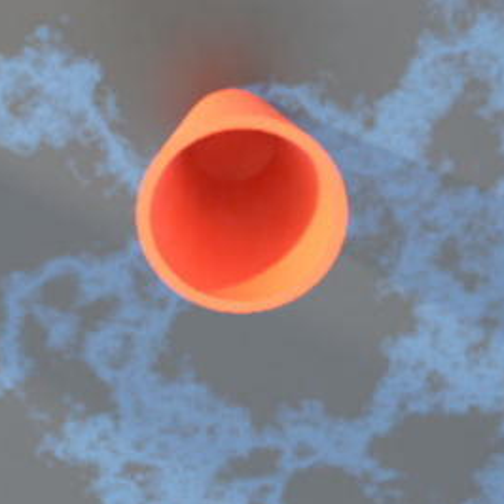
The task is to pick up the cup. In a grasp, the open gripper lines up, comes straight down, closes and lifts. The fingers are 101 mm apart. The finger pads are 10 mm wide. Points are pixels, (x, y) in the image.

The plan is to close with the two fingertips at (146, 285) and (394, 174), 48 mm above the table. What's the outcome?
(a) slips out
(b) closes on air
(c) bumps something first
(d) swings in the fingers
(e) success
e
